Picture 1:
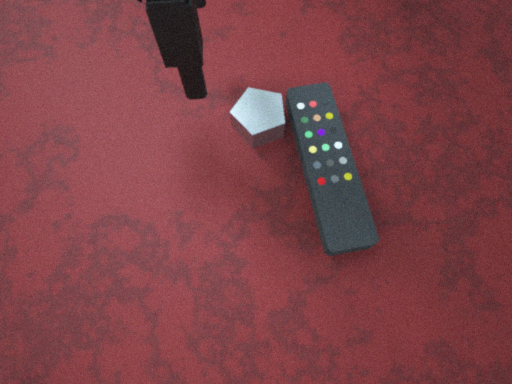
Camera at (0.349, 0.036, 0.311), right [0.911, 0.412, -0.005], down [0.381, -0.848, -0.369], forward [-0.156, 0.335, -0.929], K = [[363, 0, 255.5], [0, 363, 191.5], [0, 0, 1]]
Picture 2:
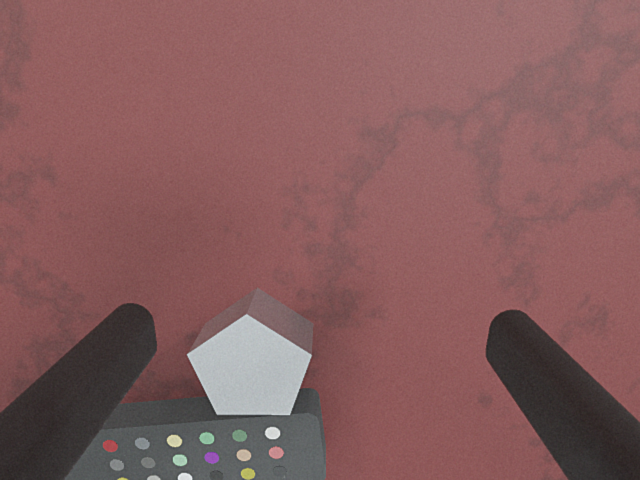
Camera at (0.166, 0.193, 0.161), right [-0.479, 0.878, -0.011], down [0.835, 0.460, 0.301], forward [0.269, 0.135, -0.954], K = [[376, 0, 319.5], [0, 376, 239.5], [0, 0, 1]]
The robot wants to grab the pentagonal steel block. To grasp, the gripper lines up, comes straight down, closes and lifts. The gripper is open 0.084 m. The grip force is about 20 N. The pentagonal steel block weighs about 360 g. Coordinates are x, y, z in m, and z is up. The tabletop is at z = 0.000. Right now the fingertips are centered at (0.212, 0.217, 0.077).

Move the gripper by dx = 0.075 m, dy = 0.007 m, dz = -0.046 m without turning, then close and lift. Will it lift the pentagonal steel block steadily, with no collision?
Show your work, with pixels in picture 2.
Open fingertips: (154, 417) and (350, 420)
Their height above the table: 0.031 m
Way in: clear.
Between the pads: nothing. They close 0.005 m short of it.
Answer: No.
